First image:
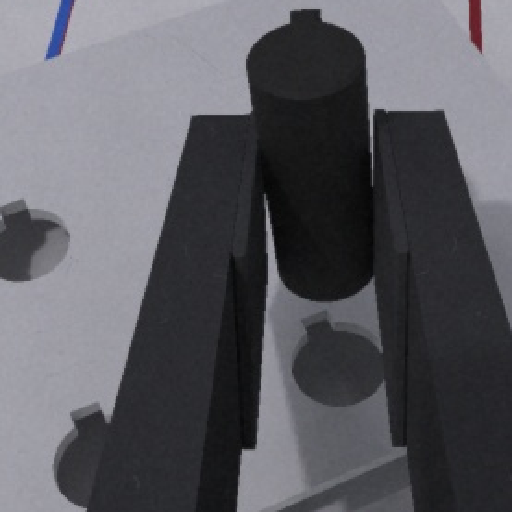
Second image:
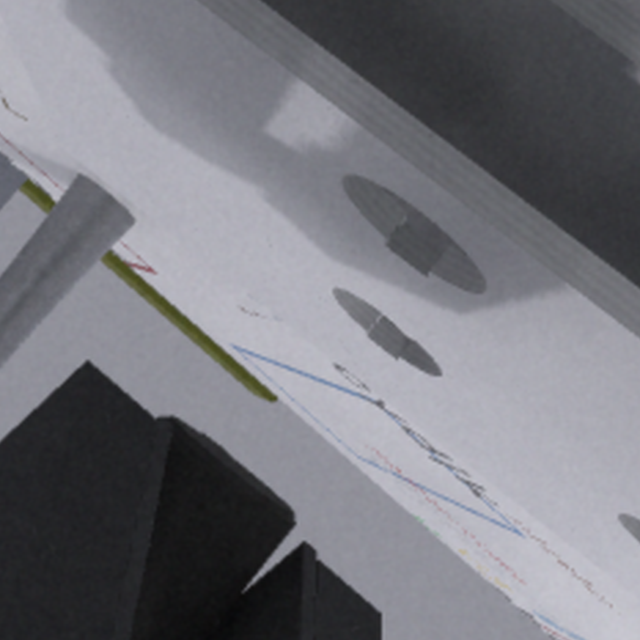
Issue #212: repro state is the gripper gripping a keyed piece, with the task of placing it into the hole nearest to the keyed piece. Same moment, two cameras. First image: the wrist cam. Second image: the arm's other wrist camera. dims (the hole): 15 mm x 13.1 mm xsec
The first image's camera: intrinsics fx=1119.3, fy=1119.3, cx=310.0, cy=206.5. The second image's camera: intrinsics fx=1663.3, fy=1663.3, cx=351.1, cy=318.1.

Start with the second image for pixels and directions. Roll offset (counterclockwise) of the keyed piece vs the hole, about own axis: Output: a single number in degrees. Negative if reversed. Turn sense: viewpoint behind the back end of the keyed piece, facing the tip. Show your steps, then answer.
Across its tip, its midline runs from (173, 418) to (291, 508)
Matched to the hole, that would run from (173, 415) to (294, 513)
So it's rolled about 23° clockwise
Answer: -23

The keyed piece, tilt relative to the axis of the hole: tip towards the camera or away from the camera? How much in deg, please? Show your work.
If it were straight, the keyed piece would be seen about 87° from end-on
It's seen about 94° from end-on
Its back end leans 94 - 87 = 7° away from the camera, so its tip points towards the camera
Answer: towards, 7 degrees

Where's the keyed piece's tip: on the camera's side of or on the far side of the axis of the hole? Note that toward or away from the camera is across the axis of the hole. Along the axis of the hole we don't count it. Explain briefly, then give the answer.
The second image: tip at (233, 464), hole at (413, 234)
The first image: tip at (327, 265), hole at (339, 363)
Let g be the gap along the axis, d the offset away from the second image's camera, and s the offset to the right in the second image
s ≈ 0.3 mm
In the second image it looks 20.6 mm out along the axis: 0.97 g + 0.23 d = 20.6
In the first image it looks 11.9 mm out along the axis: 0.47 g + 0.84 d - 0.27 s = 11.9
Solving: g = 20.6 mm, d = 2.7 mm
Answer: far side
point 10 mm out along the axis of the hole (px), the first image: (337, 326)
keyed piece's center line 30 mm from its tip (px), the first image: (307, 79)
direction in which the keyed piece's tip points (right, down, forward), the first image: [0.08, 0.68, 0.73]
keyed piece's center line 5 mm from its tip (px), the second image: (189, 520)
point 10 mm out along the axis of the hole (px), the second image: (326, 342)
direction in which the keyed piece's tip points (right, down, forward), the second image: [0.62, -0.78, 0.05]
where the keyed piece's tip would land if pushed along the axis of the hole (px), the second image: (411, 243)
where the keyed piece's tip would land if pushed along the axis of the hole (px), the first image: (330, 347)

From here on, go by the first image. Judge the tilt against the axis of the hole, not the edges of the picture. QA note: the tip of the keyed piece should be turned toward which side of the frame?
Left

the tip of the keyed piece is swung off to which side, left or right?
right
